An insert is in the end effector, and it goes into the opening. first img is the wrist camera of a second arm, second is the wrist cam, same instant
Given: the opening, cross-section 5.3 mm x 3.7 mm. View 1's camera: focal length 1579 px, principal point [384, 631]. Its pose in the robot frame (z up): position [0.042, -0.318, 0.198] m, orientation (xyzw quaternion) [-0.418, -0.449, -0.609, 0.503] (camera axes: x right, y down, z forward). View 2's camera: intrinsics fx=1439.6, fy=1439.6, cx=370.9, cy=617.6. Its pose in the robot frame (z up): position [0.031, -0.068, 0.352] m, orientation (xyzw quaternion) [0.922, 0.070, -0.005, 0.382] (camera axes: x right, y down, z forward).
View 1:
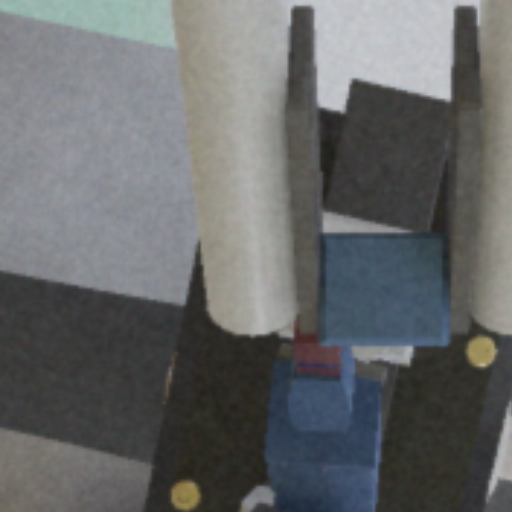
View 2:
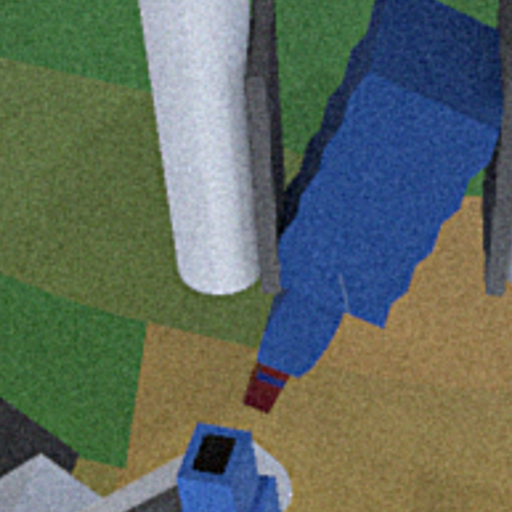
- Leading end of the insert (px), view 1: [316, 329]
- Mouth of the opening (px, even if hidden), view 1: [384, 293]
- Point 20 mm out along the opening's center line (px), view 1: [384, 295]
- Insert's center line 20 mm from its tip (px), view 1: [322, 402]
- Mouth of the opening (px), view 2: [213, 454]
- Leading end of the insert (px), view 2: [259, 393]
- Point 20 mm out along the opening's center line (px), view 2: [188, 320]
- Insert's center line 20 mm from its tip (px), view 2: [323, 277]
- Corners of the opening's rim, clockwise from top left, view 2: [204, 432], [237, 438], [223, 475], [190, 470]
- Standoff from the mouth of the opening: 0.31 cm
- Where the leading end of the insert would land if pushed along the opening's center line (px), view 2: [262, 412]
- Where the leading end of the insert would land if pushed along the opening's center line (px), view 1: [315, 330]

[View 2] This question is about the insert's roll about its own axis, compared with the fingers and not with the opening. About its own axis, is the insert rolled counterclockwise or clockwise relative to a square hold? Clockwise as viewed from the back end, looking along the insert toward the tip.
Clockwise

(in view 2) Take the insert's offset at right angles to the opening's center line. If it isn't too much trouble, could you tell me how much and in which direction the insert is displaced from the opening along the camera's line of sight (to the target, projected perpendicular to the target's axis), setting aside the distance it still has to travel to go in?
4.7 mm away from the camera

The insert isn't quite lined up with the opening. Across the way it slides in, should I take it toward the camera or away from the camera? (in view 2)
toward

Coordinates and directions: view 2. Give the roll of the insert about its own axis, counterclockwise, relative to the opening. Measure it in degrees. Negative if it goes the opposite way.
4.1

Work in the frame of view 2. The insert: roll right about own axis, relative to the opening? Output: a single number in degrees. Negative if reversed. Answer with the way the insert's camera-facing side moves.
4.1

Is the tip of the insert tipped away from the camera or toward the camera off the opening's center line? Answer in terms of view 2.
Away

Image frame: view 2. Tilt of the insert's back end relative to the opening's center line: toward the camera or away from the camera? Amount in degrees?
9.6° toward

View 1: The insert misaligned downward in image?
Yes

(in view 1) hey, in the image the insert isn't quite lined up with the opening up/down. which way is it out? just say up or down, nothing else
down

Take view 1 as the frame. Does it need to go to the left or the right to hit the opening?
right
